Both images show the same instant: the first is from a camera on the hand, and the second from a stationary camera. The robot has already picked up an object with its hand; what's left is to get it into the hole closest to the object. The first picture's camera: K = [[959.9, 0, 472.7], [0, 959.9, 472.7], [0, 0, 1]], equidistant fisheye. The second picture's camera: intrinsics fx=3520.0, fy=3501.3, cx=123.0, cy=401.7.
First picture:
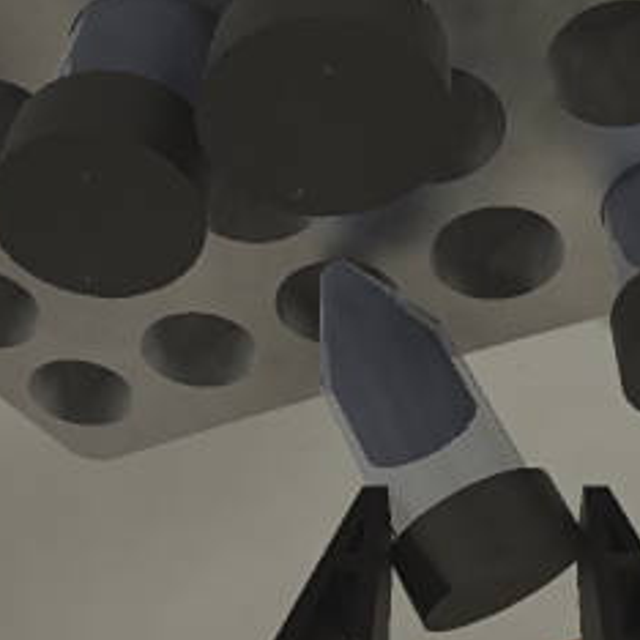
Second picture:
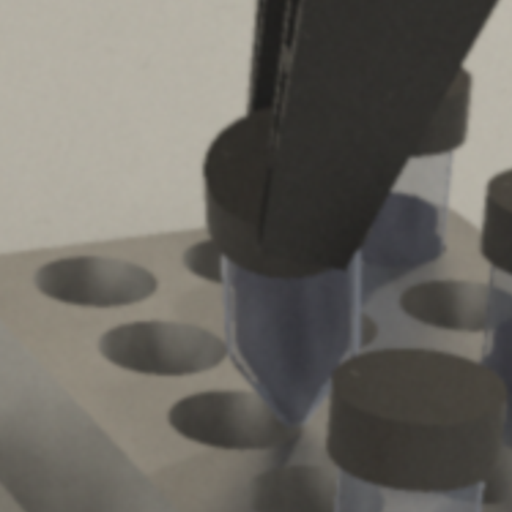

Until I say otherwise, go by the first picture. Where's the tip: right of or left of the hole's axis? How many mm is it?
Left, 1.0 mm
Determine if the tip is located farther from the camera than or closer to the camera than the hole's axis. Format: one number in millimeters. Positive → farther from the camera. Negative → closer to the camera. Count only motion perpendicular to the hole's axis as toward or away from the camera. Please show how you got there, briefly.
The first picture: tip at (334, 271), hole at (338, 304)
The second picture: tip at (294, 415), hole at (235, 419)
Let g be the gap along the axis, d the offset away from the first picture's camera, and s the offset to the right in the first picture
s ≈ -1.0 mm
In the first picture it looks -6.2 mm out along the axis: 0.75 g + 0.66 d = -6.2
In the second picture it looks 11.0 mm across the axis (right is positive): -1.0 d - 0.03 s = 11.0
Solving: g = 1.4 mm, d = -11.0 mm
Final answer: -11.0
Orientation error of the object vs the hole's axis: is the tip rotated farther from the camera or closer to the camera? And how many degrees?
Closer, 4 deg
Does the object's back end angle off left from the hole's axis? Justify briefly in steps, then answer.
Tip at (334, 271)
50 mm back along its center line: (455, 493)
If it were straight, that would be at (326, 506)
The difference has a component of 131.1 px right
At about 6.25 px/mm, that's 131.1 / 6.25 = 21.0 mm
Its back end leans asin(21.0 / 50) = 25° that way, so its tip points left
Final answer: No
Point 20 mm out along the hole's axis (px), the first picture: (335, 386)
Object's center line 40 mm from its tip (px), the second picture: (291, 273)
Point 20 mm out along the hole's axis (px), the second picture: (242, 322)
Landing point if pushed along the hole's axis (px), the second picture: (294, 422)
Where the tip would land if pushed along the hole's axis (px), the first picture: (335, 266)
